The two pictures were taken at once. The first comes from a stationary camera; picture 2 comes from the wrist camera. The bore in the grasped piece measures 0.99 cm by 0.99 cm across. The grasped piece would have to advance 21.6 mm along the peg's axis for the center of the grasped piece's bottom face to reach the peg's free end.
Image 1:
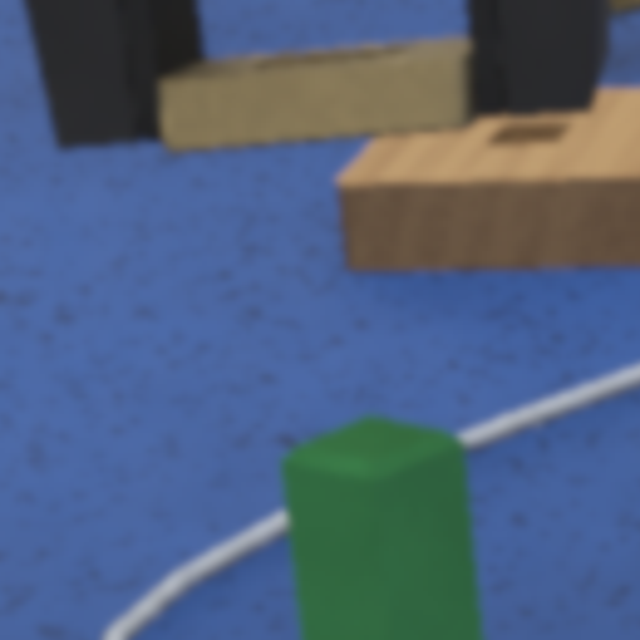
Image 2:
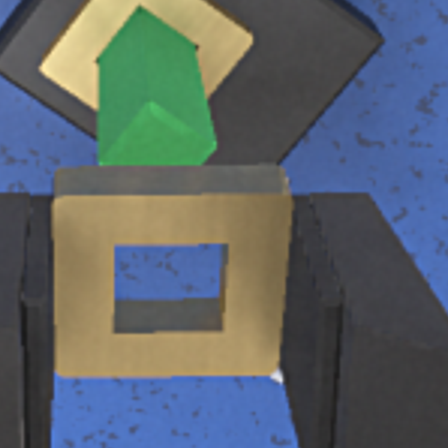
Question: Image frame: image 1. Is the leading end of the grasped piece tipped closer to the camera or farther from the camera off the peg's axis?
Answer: Closer

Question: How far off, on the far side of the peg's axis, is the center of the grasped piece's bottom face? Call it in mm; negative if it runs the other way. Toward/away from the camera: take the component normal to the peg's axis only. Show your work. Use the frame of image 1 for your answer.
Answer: Image 1: leading end at [339, 128], peg at [370, 437]
Image 2: leading end at [166, 256], peg at [157, 158]
Let g be the gap along the axis, d the offset away from image 1's camera, and s the offset to the right in image 1
s ≈ 0.2 mm
In image 1 it looks 20.5 mm out along the axis: 0.95 g + 0.32 d = 20.5
In image 2 it looks 8.9 mm out along the axis: 0.4 g + 0.91 d + 0.04 s = 8.9
Solving: g = 21.5 mm, d = 0.3 mm
Answer: 0.3
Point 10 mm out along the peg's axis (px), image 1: [355, 297]
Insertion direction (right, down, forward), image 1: [0.10, 0.89, 0.44]
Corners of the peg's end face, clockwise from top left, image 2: [151, 114], [205, 151], [164, 201], [110, 164]
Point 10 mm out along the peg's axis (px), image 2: [162, 198]
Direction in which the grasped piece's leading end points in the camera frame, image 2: [-0.02, -0.48, 0.88]
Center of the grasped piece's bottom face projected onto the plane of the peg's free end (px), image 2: [156, 159]
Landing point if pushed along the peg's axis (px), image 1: [373, 436]
